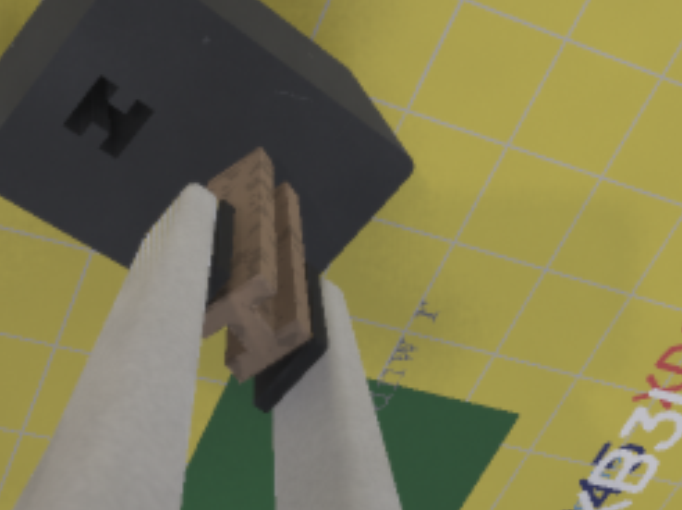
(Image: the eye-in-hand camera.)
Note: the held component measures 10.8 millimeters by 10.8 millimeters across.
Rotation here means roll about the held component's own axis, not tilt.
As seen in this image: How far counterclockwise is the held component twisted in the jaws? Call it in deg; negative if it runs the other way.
-16

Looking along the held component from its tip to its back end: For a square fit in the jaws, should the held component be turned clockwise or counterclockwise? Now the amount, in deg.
Clockwise, 16 degrees

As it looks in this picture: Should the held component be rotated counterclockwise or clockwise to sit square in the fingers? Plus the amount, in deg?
Counterclockwise, 16 degrees
